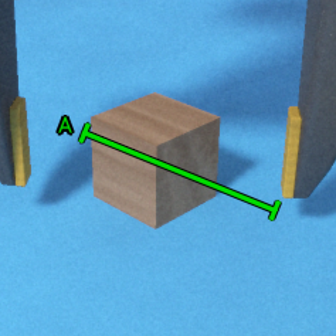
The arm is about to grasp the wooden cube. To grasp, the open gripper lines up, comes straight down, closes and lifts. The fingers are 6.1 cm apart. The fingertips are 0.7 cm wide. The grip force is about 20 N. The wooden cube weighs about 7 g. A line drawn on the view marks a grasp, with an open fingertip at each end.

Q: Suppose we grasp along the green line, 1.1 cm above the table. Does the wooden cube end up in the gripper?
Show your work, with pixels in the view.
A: Open fingertips: (84, 133) and (274, 210)
Way in: clear.
The fingers overlap it by 1.2 cm from their tips.
Width at the pads: 2.1 cm
Once gripped, the pads press on it head-on.
Weight: about 7 g
Center of mass: (155, 157), 0.1 cm horizontally from the middle of where it's gripped
The pads can hold that.
Answer: Yes
